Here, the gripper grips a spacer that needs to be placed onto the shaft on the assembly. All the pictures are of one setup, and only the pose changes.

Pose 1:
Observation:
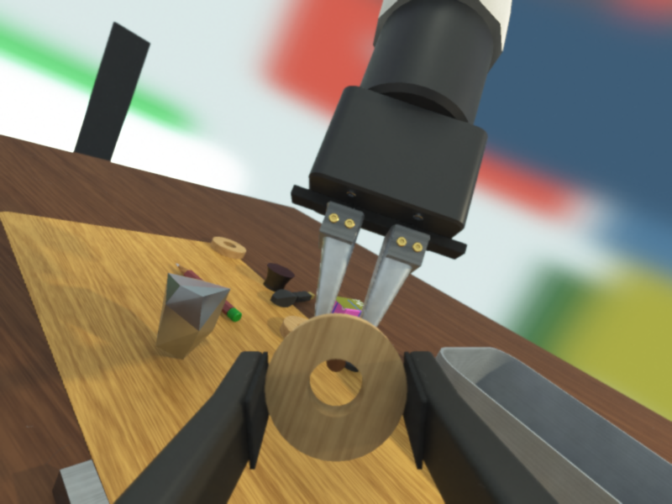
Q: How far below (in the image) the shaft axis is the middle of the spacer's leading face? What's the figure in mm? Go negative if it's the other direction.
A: 3.3
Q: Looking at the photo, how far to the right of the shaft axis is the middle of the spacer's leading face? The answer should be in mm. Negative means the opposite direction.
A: 0.0
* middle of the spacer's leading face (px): x=336, y=378
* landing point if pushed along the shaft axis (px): x=336, y=371
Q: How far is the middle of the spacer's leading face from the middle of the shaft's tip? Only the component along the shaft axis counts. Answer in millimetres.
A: Hard to tell from nearly end-on: about 3 to 19 mm. A side view would settle it.

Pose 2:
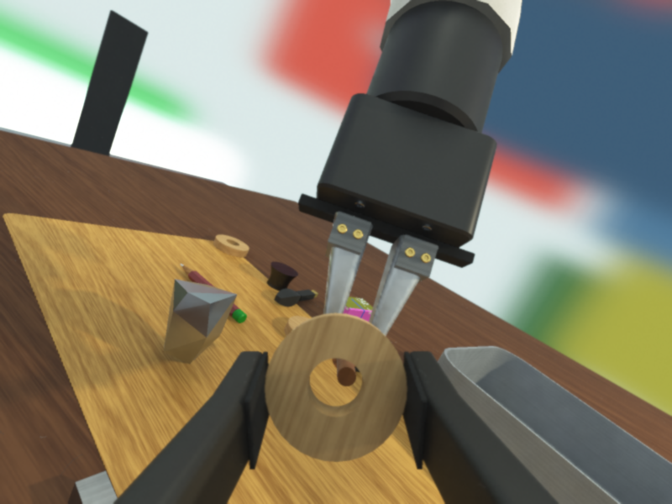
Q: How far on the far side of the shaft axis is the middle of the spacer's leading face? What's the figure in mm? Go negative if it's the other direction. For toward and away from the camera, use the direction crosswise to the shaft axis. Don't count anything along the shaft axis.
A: -3.1
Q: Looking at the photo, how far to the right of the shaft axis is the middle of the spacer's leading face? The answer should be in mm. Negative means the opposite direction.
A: -3.9
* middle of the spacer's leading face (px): x=335, y=379
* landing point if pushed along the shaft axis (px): x=335, y=369
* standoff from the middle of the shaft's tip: 12.4 mm

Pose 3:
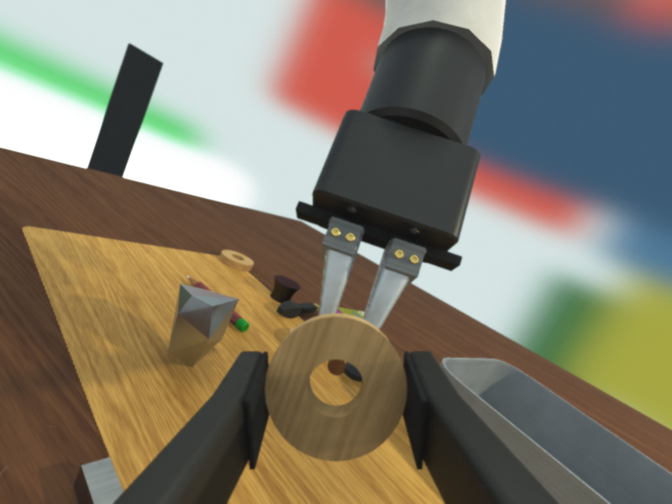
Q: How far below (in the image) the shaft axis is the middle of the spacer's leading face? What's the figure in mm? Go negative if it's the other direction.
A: 0.0
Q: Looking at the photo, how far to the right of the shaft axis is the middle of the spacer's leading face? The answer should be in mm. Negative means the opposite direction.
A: 0.2
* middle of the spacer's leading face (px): x=336, y=378
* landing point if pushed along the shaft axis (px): x=337, y=366
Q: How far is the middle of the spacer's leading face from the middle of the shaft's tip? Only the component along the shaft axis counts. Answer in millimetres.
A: Hard to tell from nearly end-on: about 13 to 30 mm. A side view would settle it.

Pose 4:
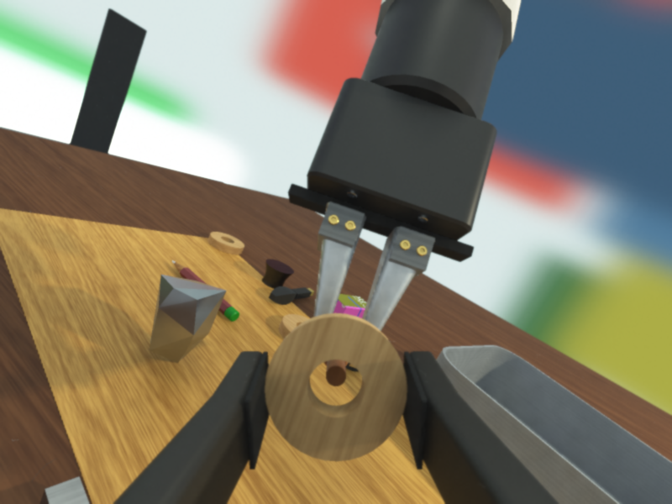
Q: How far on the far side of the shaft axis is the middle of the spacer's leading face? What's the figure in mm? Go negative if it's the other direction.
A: 0.0
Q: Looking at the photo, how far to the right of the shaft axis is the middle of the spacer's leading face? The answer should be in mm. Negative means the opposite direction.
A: 0.0
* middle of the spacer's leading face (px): x=336, y=378
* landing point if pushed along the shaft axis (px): x=336, y=376
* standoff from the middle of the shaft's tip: 3.2 mm

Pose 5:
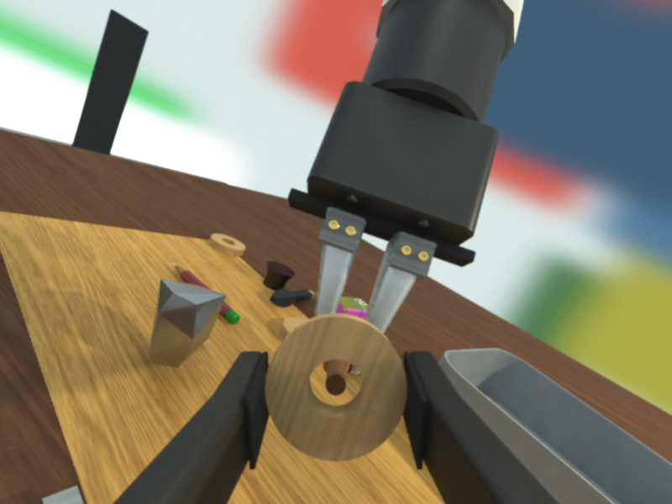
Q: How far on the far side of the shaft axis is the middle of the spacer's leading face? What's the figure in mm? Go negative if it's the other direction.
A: -2.6
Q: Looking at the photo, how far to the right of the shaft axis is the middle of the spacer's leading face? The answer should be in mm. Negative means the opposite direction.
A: 0.0
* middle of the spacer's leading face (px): x=336, y=378
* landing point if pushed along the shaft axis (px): x=336, y=377
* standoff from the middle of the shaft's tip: 1.6 mm

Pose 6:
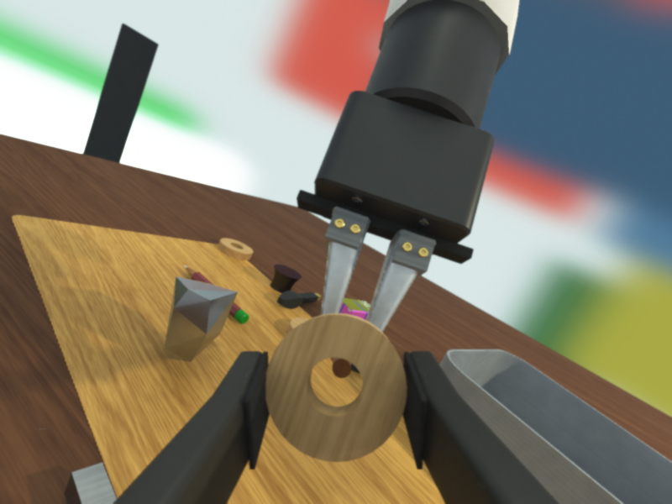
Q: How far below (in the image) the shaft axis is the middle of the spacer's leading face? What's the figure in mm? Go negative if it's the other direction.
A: 0.8
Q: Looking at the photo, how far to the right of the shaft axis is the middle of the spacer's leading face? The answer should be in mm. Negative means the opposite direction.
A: -1.7
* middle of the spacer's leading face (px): x=336, y=379
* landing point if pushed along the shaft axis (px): x=337, y=370
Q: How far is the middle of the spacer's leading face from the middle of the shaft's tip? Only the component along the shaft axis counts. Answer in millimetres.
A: Hard to tell from nearly end-on: about 4 to 20 mm. A side view would settle it.

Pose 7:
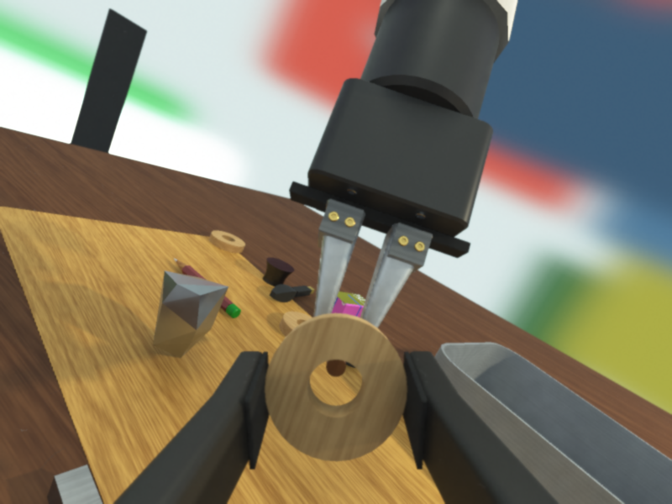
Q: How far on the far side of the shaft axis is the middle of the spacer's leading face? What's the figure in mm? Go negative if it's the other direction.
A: 2.2
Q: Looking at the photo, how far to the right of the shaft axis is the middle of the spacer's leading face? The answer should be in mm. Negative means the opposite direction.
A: 0.0
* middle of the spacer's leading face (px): x=335, y=378
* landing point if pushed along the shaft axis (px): x=335, y=372
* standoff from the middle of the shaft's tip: 7.3 mm

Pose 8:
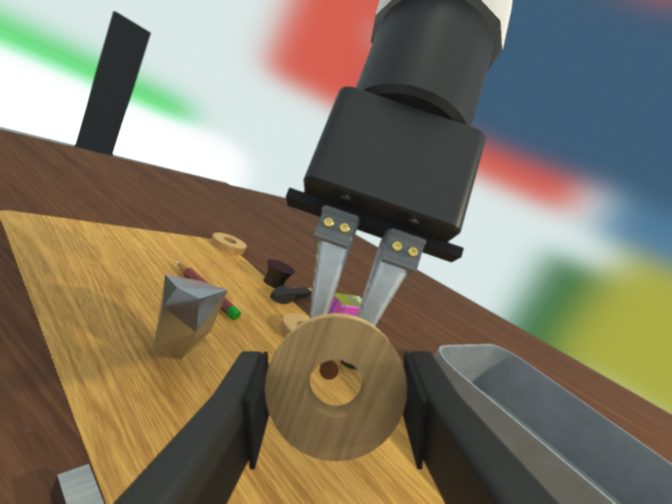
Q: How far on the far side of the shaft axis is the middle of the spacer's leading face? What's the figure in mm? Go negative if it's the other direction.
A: -0.3
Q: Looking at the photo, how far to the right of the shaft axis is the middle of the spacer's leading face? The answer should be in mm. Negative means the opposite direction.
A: 2.8
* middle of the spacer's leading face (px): x=336, y=378
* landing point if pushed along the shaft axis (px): x=336, y=369
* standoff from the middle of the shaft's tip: 11.2 mm
